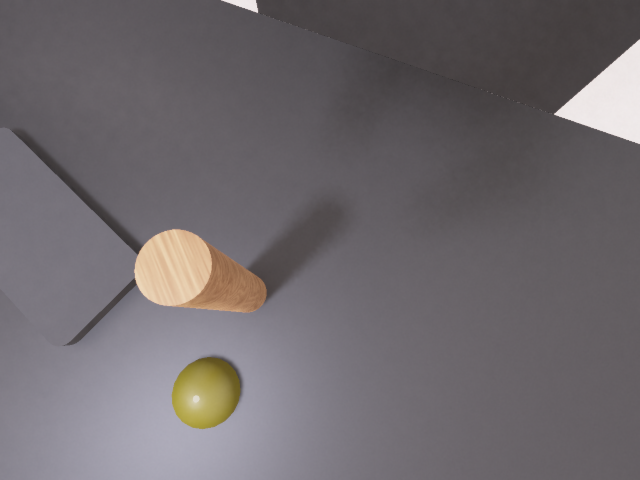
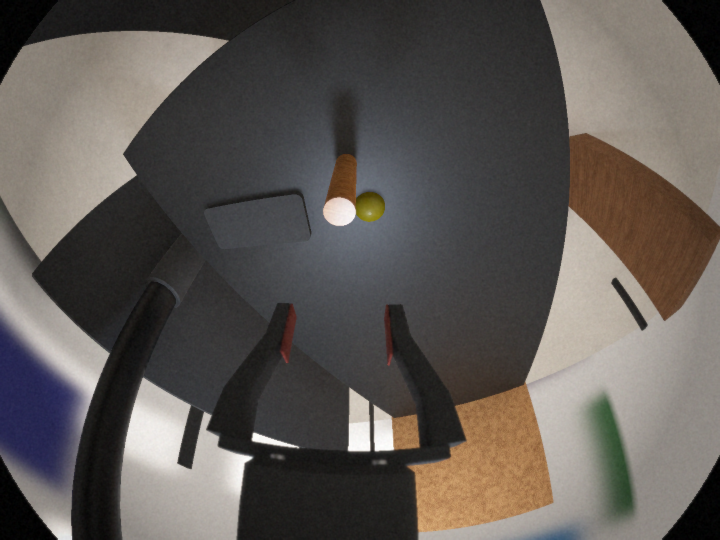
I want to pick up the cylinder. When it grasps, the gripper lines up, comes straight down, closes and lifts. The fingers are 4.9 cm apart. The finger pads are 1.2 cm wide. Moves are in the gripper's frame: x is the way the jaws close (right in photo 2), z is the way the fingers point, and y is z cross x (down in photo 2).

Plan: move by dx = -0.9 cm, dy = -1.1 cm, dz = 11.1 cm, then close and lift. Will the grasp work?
Yes
